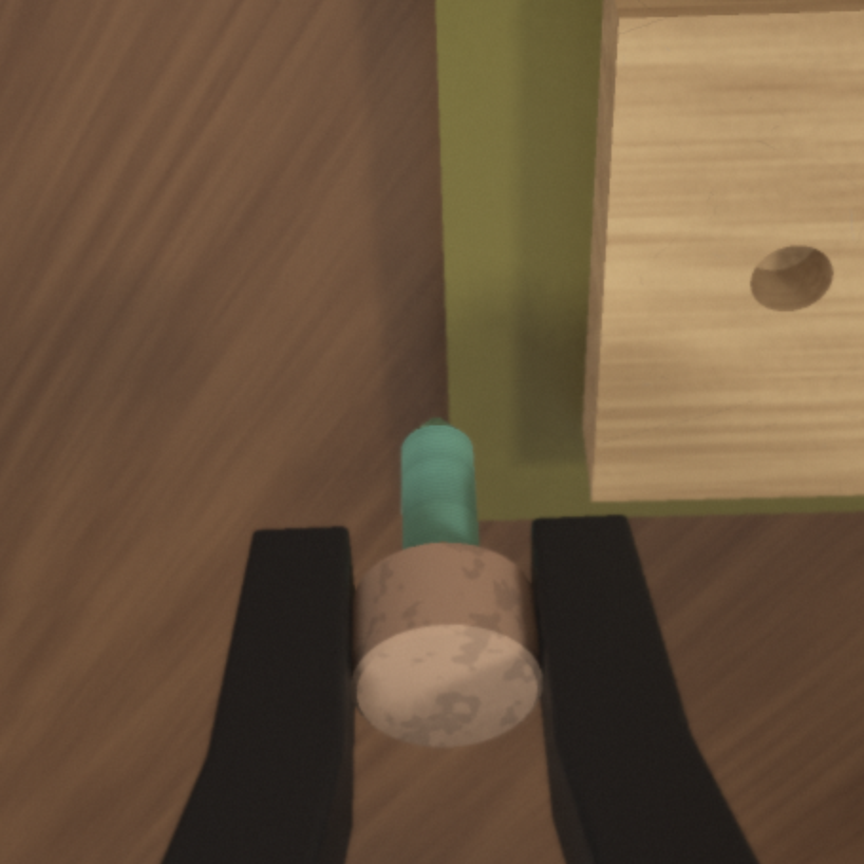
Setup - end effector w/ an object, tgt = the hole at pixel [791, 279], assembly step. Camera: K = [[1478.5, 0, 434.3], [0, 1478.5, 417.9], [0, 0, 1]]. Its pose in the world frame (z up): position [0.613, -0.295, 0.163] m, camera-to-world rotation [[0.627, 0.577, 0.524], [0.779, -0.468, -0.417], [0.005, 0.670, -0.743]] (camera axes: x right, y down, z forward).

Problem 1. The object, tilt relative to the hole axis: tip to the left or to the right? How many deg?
1 deg left
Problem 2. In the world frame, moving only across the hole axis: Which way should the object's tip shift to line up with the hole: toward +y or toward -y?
+y
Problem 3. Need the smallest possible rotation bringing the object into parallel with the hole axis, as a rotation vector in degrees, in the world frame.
[1, 0, 0]
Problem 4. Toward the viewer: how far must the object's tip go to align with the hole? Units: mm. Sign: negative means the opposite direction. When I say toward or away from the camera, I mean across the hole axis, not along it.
-9.0
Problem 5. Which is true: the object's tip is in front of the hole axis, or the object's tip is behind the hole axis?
in front
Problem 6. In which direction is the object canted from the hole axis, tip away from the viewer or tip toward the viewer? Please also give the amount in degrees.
0 deg
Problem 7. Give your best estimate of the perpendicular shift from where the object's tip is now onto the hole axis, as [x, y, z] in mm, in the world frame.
[25.9, 30.8, 0.0]
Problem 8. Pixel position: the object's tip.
[435, 423]
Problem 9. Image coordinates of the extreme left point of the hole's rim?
[750, 286]
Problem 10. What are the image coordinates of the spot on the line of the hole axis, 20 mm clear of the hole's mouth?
[827, 396]
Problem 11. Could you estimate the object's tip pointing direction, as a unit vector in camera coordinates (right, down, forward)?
[-0.03, -0.66, 0.75]
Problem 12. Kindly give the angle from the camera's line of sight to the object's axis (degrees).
42
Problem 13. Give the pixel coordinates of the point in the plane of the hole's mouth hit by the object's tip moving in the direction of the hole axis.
[434, 273]
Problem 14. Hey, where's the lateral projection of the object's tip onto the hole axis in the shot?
[837, 428]
